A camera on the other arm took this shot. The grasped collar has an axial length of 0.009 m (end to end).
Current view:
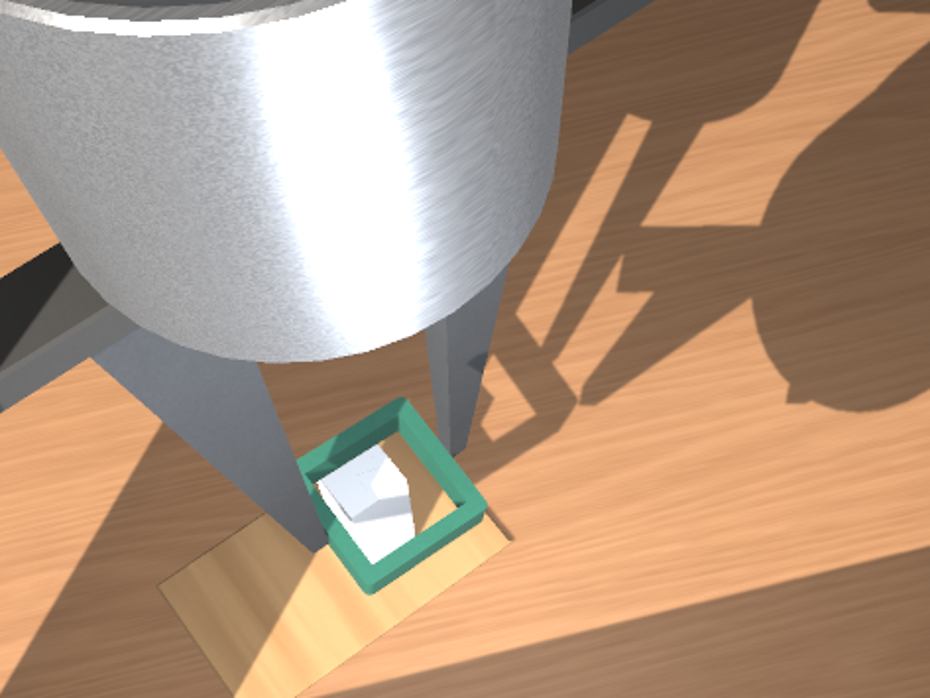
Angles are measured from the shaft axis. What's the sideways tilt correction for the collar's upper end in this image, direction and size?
Left, 6°
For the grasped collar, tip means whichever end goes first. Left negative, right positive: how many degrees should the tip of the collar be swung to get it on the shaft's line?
6°
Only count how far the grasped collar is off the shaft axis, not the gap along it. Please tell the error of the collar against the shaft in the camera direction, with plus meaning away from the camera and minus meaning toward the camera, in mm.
-10.0 mm
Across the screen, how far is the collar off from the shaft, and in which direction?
4.5 mm to the right
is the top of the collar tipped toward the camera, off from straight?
yes
